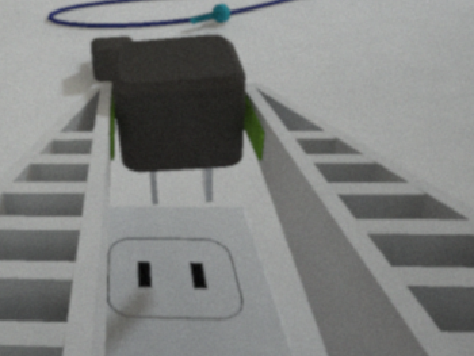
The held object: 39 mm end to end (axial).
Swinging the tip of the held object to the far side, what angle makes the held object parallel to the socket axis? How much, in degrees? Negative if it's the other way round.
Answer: -8

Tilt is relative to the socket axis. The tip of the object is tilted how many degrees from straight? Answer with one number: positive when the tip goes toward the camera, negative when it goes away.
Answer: -8°

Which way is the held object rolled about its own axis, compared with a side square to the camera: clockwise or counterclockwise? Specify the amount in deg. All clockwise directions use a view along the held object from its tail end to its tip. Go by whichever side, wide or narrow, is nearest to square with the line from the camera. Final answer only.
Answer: counterclockwise, 4°

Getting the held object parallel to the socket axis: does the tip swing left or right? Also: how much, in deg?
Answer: left, 3°

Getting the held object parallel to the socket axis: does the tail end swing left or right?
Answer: right

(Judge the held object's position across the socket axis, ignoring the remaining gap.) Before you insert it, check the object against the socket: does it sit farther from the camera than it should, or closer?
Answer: Farther

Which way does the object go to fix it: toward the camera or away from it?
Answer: Toward the camera, 10.5 mm.

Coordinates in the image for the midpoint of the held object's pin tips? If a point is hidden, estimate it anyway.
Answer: (180, 194)

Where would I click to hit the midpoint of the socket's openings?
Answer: (171, 274)

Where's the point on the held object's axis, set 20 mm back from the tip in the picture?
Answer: (177, 130)

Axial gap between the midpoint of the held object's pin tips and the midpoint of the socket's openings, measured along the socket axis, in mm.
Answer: 15.4 mm

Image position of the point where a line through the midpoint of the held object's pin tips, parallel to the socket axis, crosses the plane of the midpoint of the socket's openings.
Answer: (179, 243)
